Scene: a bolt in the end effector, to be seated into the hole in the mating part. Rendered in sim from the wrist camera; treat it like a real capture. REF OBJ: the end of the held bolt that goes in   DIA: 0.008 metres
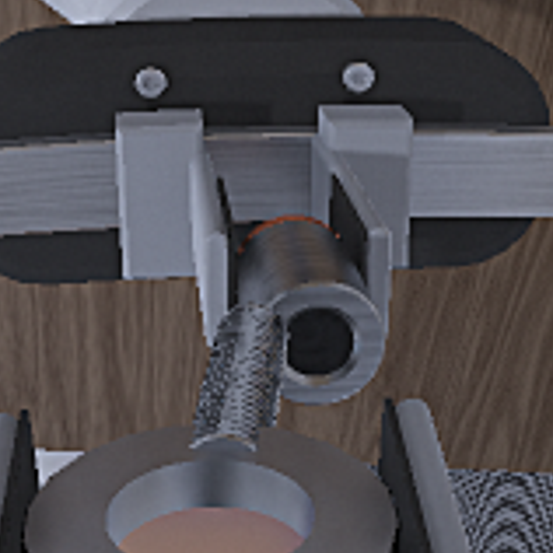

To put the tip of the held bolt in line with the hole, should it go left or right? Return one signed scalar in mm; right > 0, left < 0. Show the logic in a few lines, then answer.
Tip at (252,334), hole at (318,346)
Gap along the axis ≈ 1.0 mm
Pushed straight in, it lands at (251,330)
Its miss has a component of 59.5 px left
Scale that way ≈ 8.98 px/mm
Offset = 59.5 / 8.98 = 6.6 mm
Answer: 6.6
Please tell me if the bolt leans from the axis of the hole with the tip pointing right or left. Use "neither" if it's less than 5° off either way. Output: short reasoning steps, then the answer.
Tip at (252,334)
30 mm back along its center line: (223,477)
If it were straight, that would be at (286,475)
The difference has a component of 61.0 px left
At about 11.4 px/mm, that's 61.0 / 11.4 = 5.4 mm
Its tail end leans asin(5.4 / 30) = 10° that way, so its tip points right
Answer: right
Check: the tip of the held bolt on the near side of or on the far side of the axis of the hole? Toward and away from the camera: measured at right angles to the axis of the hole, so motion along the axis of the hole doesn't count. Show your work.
Tip at (252,334), hole at (318,346)
Gap along the axis ≈ 1.0 mm
Pushed straight in, it lands at (251,330)
Its miss has a component of 33.9 px to the near side
Scale that way ≈ 8.09 px/mm
Offset = 33.9 / 8.09 = 4.2 mm
Answer: near side
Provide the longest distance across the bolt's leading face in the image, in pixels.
70 px
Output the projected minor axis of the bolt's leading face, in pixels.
62 px
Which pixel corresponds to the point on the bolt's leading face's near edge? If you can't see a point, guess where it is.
(243,303)
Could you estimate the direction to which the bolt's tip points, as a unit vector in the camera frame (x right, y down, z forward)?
[0.09, -0.56, 0.82]
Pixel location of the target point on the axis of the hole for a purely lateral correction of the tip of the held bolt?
(320,350)
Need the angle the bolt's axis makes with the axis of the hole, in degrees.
11°
